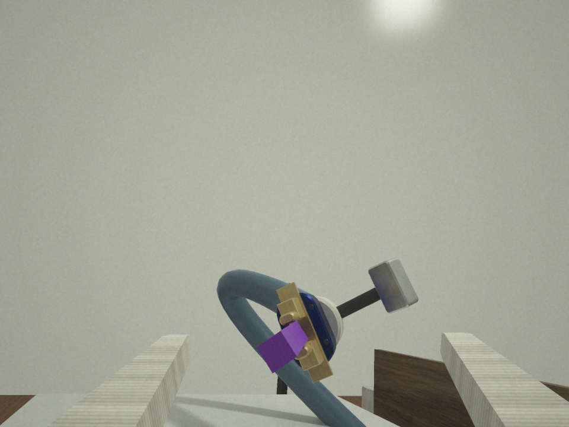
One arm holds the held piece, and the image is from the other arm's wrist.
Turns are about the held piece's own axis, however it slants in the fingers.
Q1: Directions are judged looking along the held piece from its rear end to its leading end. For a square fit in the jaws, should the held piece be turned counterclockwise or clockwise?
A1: Counterclockwise
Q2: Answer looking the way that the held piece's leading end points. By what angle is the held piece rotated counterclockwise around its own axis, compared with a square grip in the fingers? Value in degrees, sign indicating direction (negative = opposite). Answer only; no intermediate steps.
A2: -11
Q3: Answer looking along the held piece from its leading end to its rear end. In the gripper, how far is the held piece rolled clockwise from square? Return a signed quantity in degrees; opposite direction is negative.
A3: -11
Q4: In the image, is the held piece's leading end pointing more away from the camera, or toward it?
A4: Toward
